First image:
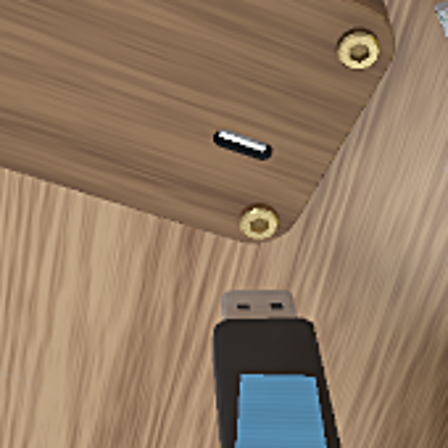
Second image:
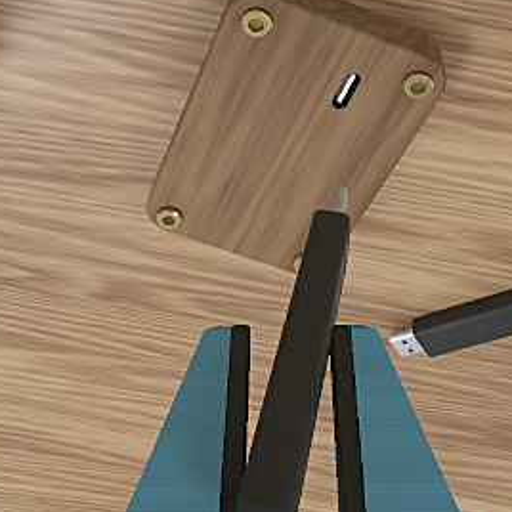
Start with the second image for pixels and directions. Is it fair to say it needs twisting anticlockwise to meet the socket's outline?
No

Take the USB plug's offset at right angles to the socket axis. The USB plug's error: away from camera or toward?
Toward the camera.

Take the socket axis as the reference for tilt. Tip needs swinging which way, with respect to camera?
Toward the camera.

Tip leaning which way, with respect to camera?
Away from the camera.

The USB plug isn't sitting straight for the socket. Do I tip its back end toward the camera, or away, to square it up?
Away

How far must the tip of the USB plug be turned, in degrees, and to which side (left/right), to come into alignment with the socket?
7 degrees, left

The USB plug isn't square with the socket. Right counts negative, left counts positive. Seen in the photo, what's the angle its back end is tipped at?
7°

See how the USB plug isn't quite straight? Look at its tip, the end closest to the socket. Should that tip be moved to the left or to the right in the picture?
Left
